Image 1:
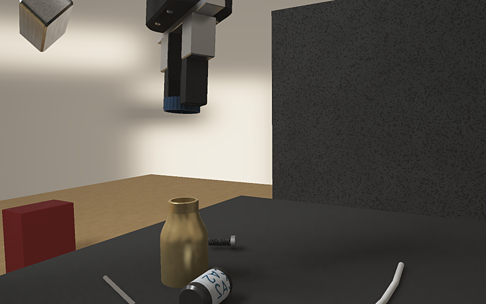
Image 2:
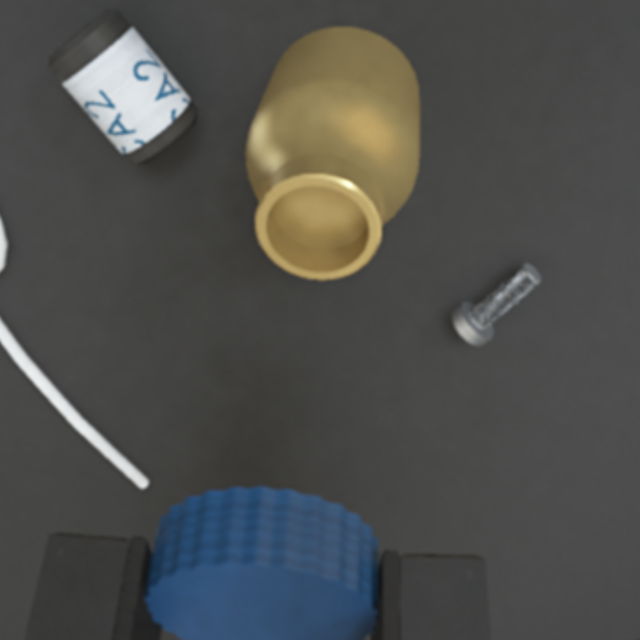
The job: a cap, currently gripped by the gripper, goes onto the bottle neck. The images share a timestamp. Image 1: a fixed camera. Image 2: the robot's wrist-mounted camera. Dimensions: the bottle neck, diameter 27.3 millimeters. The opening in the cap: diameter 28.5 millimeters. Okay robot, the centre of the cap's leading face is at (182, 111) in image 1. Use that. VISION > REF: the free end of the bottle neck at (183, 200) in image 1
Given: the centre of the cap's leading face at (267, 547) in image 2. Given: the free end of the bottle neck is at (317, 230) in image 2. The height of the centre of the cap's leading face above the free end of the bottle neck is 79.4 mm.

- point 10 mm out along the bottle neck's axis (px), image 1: (183, 189)
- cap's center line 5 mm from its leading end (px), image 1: (182, 106)
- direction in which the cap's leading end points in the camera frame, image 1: [-0.03, 1.00, -0.02]
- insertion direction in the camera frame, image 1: [0.01, 1.00, 0.08]
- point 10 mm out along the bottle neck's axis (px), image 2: (312, 257)
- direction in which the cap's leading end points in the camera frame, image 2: [0.05, -0.77, 0.64]
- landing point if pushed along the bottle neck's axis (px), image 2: (324, 235)
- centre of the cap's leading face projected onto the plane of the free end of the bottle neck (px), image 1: (184, 199)
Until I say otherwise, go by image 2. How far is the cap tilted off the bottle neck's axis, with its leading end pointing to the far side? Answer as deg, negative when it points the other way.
-4.3
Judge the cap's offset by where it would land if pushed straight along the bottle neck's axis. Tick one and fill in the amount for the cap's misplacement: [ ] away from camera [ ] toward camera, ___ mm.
Away from camera, 1.0 mm
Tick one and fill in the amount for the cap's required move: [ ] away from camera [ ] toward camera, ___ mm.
Toward camera, 1.0 mm
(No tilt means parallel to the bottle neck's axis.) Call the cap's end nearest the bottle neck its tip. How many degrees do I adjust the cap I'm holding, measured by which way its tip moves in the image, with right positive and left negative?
4.7°
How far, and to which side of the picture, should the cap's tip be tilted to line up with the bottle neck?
4.7° to the right
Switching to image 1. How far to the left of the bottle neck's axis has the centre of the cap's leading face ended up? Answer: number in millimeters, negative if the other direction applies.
-0.6
